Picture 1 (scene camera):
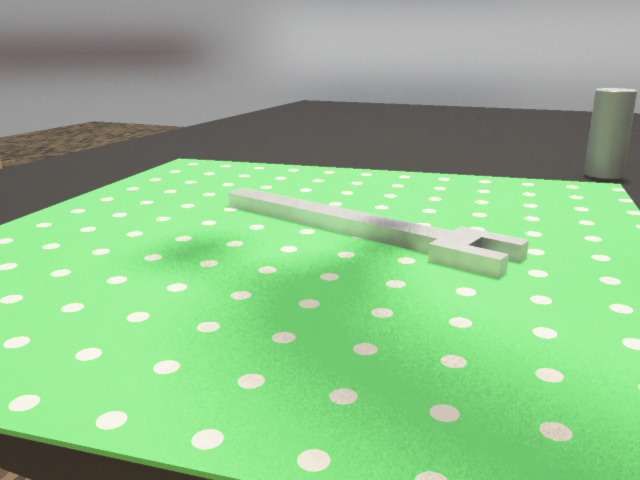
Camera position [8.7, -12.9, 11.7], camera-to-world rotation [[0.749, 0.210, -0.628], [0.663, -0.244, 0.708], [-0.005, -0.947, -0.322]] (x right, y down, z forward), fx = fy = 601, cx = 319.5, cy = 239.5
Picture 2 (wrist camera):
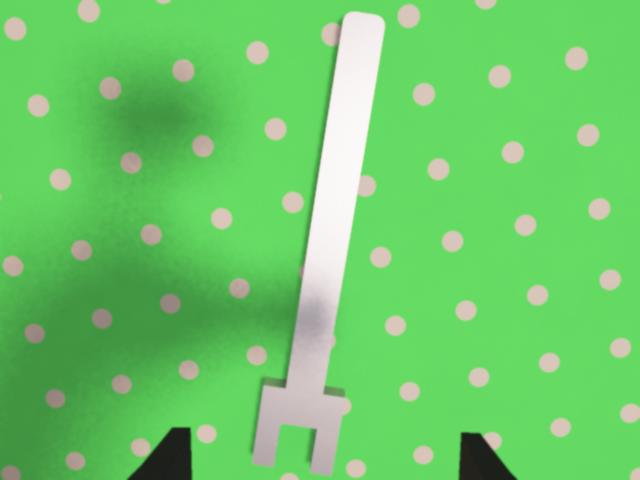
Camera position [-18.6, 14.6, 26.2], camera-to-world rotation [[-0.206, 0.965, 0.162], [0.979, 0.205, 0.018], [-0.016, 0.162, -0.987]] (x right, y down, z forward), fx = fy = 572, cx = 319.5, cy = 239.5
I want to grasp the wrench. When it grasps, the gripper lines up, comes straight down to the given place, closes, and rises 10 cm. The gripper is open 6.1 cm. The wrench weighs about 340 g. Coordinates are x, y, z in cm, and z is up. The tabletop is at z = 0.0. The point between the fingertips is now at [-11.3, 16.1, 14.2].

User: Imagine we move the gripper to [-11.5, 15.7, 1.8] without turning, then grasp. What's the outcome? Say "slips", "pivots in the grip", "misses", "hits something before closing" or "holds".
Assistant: misses
